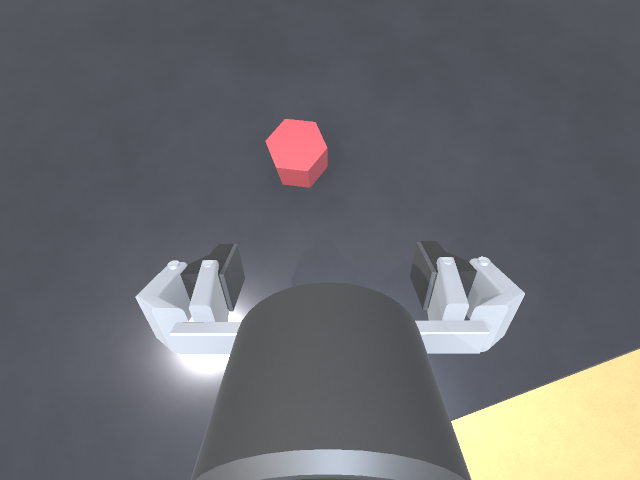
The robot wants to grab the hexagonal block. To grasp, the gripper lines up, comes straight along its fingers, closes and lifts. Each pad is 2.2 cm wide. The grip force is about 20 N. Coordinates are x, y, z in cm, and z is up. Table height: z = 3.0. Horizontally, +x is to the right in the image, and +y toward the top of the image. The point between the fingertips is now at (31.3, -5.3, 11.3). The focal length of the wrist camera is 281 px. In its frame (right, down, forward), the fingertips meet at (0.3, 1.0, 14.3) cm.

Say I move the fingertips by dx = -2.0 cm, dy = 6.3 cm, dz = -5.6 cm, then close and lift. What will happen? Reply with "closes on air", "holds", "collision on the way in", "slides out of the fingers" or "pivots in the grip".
closes on air
